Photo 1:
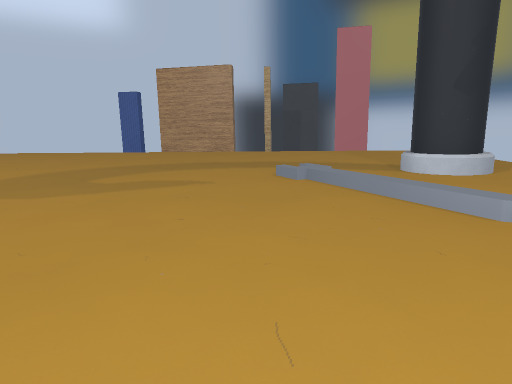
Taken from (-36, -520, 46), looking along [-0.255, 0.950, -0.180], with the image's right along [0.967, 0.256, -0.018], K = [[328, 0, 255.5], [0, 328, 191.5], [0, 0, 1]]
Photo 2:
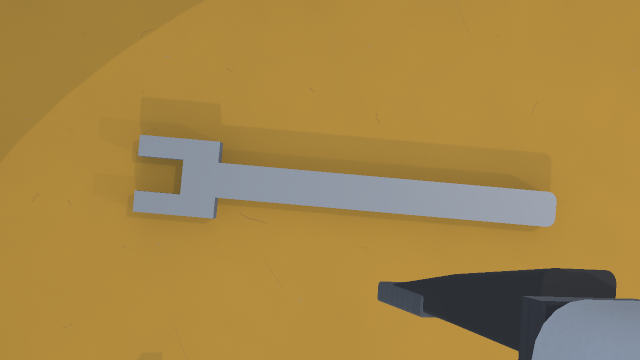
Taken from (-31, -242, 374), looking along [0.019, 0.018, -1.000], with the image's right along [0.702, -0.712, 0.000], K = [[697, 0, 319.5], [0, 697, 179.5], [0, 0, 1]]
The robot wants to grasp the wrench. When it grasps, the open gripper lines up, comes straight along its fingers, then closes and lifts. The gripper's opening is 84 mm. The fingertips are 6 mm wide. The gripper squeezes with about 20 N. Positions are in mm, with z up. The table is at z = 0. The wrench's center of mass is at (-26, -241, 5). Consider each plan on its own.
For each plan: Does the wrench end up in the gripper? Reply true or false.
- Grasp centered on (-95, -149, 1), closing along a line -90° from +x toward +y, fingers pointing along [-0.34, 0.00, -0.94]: false
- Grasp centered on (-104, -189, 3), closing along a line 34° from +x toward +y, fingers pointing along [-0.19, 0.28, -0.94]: false
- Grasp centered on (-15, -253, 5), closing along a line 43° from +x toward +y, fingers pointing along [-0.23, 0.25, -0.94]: true
